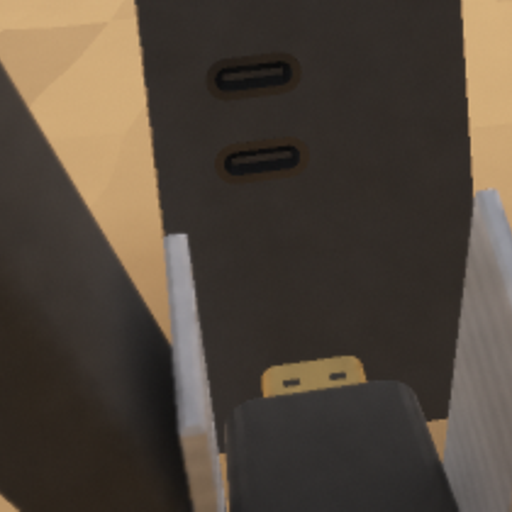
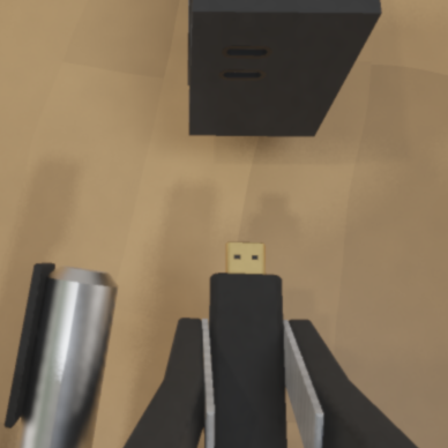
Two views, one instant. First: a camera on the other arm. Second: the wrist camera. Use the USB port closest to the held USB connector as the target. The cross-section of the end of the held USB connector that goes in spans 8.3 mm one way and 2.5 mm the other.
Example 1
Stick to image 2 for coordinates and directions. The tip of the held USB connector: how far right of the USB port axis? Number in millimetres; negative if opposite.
-0.2
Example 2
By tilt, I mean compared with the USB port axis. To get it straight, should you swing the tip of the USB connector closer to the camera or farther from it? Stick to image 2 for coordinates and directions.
closer
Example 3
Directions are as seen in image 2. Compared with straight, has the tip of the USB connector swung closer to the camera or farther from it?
farther
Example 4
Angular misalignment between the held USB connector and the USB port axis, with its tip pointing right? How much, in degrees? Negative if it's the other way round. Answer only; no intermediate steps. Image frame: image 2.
1
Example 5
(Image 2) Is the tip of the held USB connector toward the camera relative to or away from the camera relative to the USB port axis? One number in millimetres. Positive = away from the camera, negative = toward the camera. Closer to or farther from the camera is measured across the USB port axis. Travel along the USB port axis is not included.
3.4
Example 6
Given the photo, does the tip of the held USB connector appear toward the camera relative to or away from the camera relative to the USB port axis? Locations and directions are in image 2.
Away
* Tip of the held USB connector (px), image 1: (311, 373)
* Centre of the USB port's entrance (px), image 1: (262, 160)
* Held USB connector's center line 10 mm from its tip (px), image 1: (326, 440)
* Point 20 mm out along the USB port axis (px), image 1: (281, 238)
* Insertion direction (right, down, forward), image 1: [-0.12, -0.20, 0.97]
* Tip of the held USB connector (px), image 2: (245, 243)
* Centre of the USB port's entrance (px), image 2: (242, 74)
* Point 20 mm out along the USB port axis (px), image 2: (244, 157)
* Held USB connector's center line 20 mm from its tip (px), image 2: (246, 341)
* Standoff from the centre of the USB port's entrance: 38.0 mm
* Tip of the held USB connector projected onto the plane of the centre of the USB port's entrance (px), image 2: (241, 82)
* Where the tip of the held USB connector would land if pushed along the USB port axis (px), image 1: (266, 188)
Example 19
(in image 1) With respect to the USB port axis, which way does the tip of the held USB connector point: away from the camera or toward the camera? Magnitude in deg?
4 degrees away
